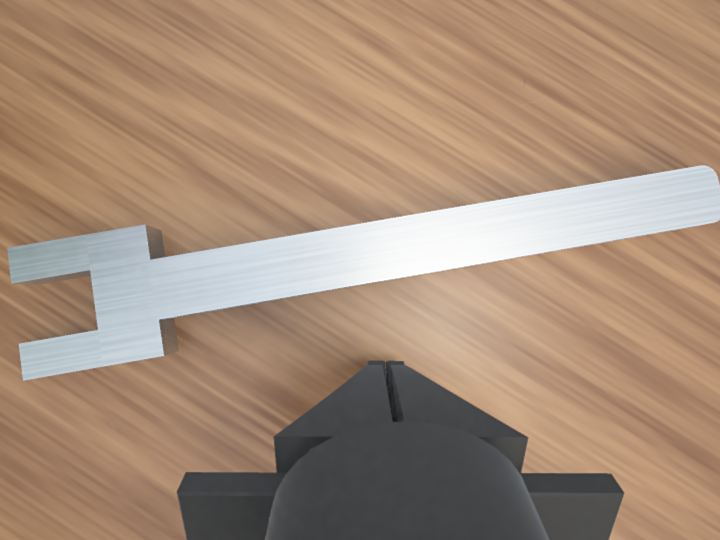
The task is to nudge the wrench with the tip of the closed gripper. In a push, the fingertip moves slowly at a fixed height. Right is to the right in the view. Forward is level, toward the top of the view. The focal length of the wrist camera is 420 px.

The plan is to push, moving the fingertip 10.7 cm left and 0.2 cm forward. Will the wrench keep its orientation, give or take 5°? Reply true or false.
true

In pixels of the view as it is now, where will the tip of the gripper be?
(61, 368)

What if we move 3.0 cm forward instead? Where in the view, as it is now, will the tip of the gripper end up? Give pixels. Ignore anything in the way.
(384, 284)

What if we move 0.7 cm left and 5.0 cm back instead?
(363, 531)
